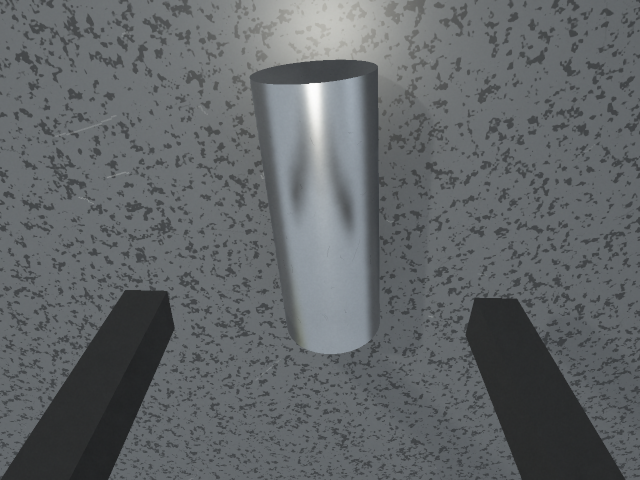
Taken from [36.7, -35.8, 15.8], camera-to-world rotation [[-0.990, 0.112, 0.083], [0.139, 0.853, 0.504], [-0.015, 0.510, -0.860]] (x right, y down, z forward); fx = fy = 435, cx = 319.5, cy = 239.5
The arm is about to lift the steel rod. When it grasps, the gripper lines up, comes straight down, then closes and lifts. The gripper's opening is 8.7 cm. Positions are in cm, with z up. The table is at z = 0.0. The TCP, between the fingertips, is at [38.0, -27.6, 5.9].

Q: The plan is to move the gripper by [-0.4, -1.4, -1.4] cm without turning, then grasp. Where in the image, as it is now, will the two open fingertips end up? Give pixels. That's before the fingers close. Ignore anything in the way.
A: [184, 243] and [472, 249]

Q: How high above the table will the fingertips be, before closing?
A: 4.6 cm

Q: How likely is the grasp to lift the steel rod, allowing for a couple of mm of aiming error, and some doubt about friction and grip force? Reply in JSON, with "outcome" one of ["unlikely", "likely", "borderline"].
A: {"outcome": "unlikely"}
